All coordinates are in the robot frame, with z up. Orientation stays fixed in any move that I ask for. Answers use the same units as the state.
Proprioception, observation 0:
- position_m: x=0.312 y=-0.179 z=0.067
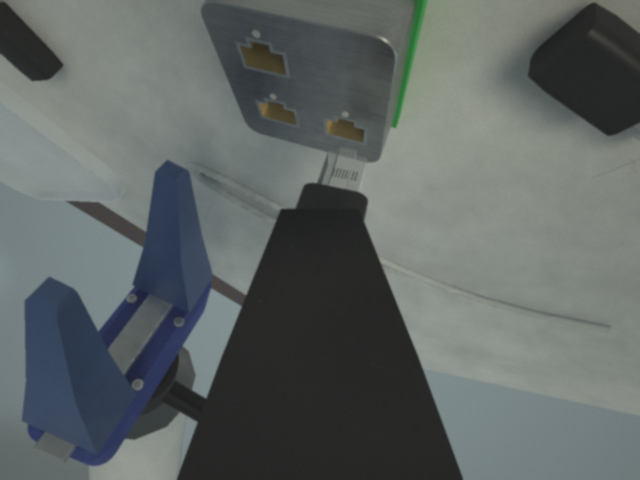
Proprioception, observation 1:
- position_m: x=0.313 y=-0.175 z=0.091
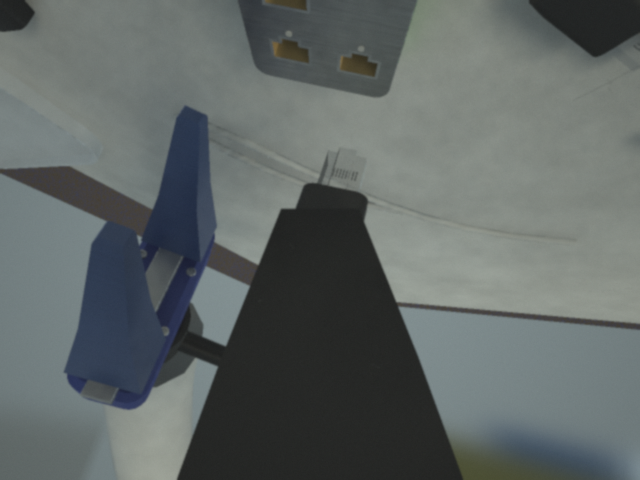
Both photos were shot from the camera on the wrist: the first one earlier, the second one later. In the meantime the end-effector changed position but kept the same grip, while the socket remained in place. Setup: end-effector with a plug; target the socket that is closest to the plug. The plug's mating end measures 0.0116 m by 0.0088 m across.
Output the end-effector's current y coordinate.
-0.175 m
